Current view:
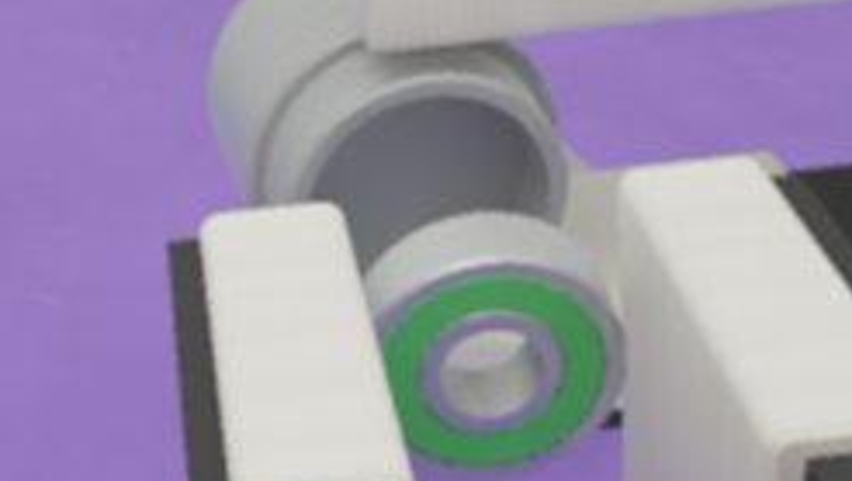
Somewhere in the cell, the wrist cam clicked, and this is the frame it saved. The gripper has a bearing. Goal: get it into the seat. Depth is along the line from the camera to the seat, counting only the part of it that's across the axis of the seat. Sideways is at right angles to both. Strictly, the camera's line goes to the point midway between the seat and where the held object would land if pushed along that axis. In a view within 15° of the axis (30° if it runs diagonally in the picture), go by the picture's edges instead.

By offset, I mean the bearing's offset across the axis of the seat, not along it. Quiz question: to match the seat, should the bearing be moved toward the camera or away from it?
Away from it
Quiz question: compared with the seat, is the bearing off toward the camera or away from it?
Toward it
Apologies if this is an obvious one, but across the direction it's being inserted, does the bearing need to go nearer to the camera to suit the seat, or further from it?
further
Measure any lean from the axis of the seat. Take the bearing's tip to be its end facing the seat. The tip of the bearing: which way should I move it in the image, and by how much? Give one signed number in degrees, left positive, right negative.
7°
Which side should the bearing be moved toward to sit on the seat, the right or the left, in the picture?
right
